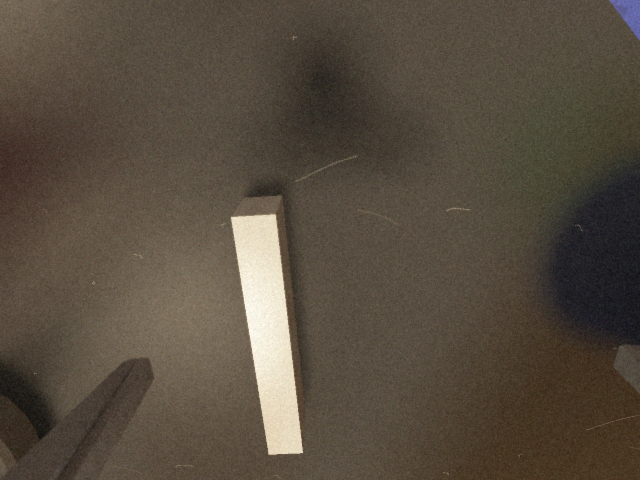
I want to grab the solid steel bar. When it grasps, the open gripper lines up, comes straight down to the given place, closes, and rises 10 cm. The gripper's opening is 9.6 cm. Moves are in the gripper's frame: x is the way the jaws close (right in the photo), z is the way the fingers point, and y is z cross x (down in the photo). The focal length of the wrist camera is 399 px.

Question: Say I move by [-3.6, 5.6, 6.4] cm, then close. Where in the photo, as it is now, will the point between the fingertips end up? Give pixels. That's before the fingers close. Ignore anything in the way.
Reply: [269, 371]

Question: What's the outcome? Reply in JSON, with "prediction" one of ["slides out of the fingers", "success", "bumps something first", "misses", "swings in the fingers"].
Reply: {"prediction": "misses"}
